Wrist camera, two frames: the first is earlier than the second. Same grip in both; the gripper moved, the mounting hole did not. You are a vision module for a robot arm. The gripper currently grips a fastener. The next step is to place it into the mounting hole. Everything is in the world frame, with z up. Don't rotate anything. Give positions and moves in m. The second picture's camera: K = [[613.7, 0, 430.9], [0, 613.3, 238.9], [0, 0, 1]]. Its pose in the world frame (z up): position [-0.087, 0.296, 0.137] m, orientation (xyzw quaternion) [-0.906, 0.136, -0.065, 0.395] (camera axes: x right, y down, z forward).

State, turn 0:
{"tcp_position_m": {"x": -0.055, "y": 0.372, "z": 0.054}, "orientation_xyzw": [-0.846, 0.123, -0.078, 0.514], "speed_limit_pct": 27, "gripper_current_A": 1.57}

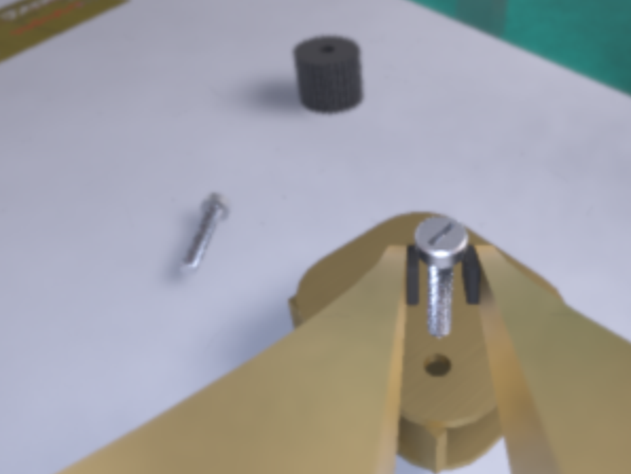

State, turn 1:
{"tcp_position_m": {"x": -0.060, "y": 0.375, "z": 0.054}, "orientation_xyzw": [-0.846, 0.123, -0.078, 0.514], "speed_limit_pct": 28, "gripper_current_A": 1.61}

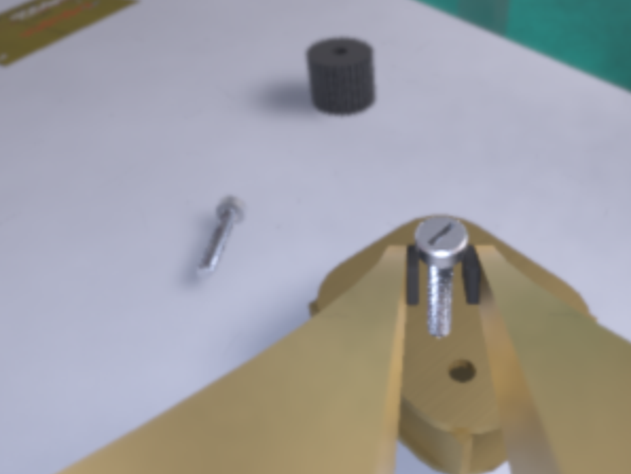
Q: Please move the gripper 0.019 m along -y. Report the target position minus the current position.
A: {"x": 0.000, "y": -0.019, "z": 0.000}
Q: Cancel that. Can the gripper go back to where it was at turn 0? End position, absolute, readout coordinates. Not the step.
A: {"x": -0.055, "y": 0.372, "z": 0.054}
